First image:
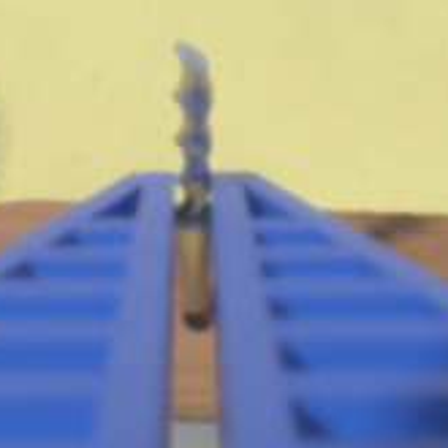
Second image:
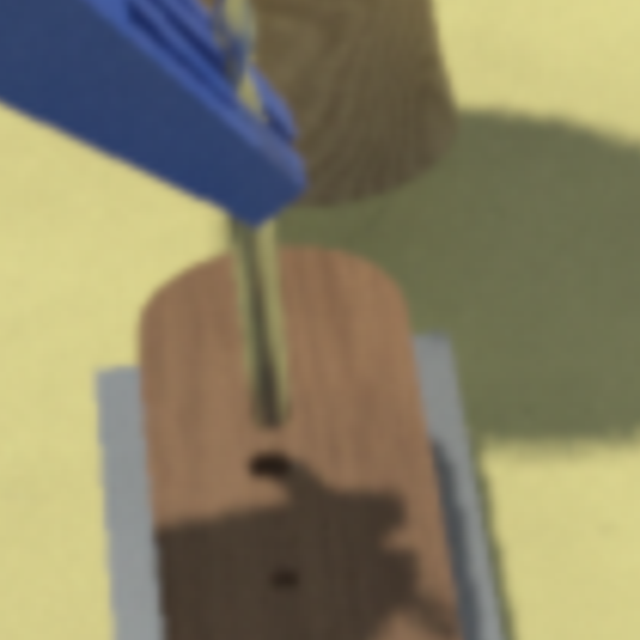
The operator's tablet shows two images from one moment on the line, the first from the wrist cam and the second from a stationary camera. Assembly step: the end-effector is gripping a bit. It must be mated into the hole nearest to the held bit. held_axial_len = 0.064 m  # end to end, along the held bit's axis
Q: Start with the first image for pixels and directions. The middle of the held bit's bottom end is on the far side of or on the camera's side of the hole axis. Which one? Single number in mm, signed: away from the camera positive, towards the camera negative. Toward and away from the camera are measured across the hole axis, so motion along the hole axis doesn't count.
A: 0.5
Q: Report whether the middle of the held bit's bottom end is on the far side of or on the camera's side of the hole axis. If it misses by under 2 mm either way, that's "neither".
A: neither
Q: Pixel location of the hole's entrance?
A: [199, 314]
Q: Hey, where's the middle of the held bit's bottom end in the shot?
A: [193, 299]
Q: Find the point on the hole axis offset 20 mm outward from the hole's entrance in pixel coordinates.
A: [199, 260]
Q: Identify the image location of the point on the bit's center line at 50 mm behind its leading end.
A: [192, 126]
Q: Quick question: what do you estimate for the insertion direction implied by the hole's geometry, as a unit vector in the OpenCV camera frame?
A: [0.02, 0.52, 0.85]
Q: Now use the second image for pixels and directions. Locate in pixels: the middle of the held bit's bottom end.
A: [271, 420]
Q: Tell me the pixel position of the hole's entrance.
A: [270, 464]
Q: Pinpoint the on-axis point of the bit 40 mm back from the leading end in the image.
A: [235, 49]
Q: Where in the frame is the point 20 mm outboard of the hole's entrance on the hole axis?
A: [252, 286]
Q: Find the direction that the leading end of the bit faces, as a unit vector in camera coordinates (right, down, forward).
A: [-0.04, 0.82, 0.57]
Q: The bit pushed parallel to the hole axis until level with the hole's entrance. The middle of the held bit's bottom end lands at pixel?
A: [275, 459]
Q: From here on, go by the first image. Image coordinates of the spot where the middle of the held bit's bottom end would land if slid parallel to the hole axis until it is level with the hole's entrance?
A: [193, 310]
